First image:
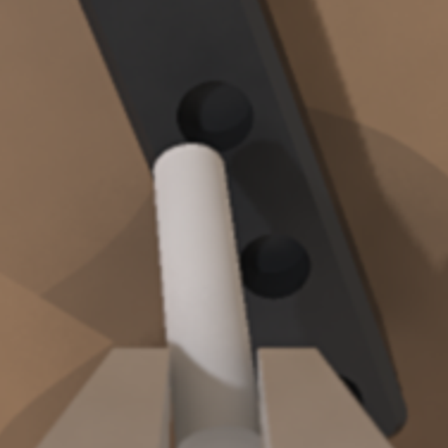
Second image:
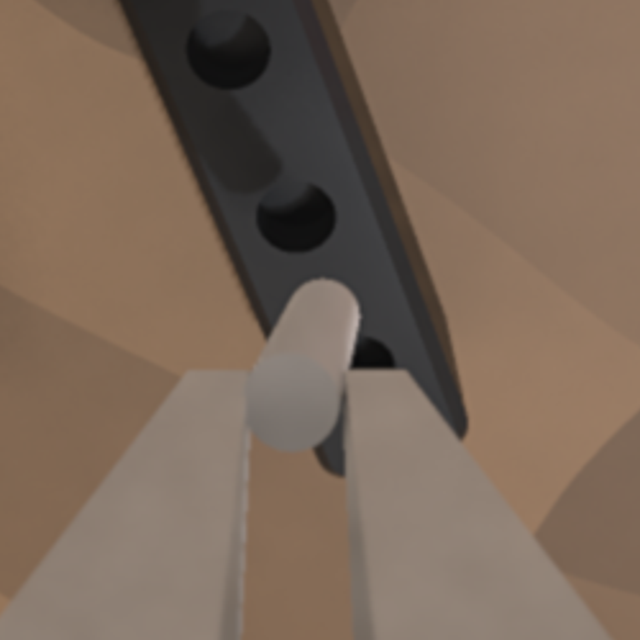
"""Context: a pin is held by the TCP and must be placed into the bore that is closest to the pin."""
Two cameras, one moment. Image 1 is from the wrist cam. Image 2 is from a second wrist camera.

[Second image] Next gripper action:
Swing the pin's back end 5° right and 21° to the far side, pivoting on its tip. Move the pin 2.9 mm left and 1.4 mm to the near side. Then slide it straight in.
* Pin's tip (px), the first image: [188, 170]
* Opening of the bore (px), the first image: [215, 117]
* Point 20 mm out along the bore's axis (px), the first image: [215, 181]
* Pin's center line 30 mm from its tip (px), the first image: [215, 402]
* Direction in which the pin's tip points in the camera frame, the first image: [-0.10, -0.63, 0.77]
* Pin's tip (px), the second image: [323, 315]
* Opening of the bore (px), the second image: [296, 217]
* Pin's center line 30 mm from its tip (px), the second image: [296, 386]
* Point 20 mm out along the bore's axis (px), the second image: [296, 304]
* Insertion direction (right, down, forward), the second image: [0.00, -0.34, 0.94]
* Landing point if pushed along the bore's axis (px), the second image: [319, 227]
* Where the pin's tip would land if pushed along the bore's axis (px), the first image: [192, 107]

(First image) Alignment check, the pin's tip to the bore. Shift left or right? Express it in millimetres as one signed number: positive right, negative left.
3.0
